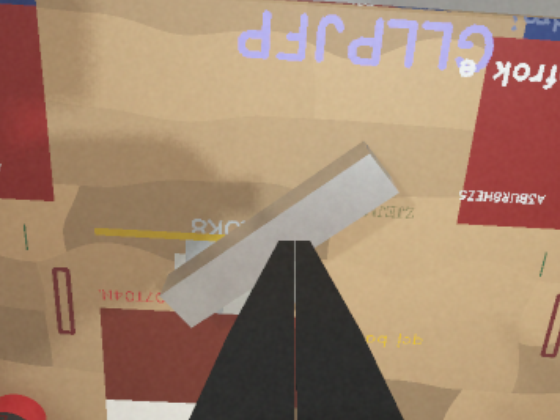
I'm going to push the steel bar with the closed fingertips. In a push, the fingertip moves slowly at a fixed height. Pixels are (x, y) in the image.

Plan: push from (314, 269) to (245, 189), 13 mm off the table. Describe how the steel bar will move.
It slides, and turns counterclockwise by about 35° (seen from above).
